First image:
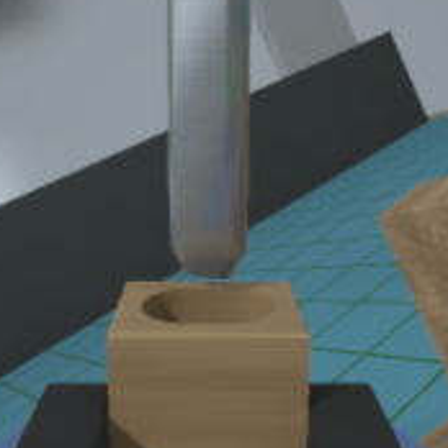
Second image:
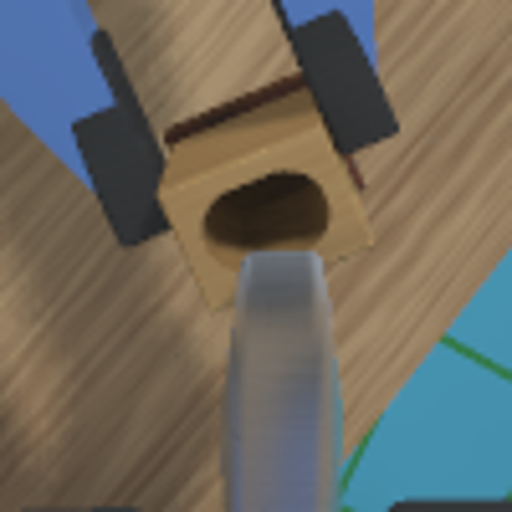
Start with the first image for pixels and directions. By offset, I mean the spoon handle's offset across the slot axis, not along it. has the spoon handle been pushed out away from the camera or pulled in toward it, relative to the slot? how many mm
pushed out away from the camera, 5 mm
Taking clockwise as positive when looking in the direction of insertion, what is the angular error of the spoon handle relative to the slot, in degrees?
22°
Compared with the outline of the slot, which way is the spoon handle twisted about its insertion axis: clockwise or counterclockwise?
It's twisted clockwise.
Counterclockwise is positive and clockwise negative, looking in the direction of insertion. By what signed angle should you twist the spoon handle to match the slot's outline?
+22°
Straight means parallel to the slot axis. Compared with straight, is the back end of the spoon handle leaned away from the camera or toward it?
Toward the camera
